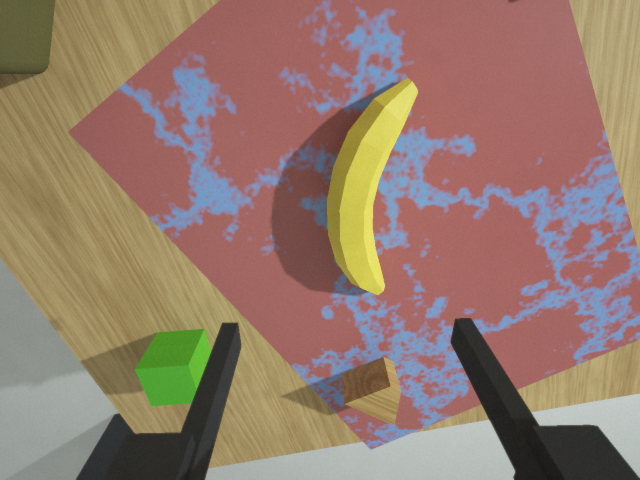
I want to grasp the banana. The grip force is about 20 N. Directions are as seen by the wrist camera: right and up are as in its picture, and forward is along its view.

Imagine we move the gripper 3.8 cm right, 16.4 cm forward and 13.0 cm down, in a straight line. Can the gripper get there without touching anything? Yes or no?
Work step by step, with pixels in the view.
Path of the gripper's tip: (346, 331) to (375, 430)
Height above the table: 15.0 cm to 6.0 cm
Nothing is in the way.
Answer: Yes

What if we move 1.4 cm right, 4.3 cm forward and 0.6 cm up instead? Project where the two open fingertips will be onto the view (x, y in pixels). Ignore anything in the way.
(287, 298) and (447, 295)

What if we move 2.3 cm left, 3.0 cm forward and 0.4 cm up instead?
(205, 307) and (378, 304)

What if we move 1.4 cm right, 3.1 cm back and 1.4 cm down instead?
(263, 408) and (539, 403)

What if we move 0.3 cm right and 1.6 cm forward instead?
(255, 323) and (444, 319)

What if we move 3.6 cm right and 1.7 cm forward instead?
(332, 321) and (520, 318)

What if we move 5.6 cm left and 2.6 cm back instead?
(37, 357) and (303, 352)

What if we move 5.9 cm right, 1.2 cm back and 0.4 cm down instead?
(401, 355) and (634, 350)

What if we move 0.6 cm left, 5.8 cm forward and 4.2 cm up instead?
(253, 229) and (400, 227)
